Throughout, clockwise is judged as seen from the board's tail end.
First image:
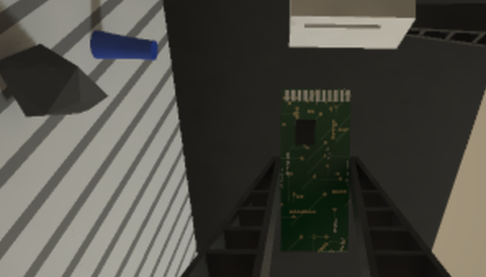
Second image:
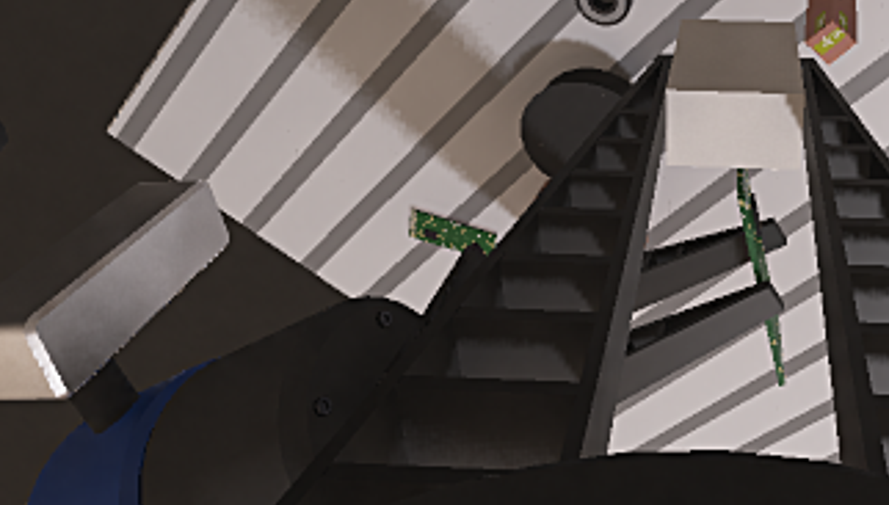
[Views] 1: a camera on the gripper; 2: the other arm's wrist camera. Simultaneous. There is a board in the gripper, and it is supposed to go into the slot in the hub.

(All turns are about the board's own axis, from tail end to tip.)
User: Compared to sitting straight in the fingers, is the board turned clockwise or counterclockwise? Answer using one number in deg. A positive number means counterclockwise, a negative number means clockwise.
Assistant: -6
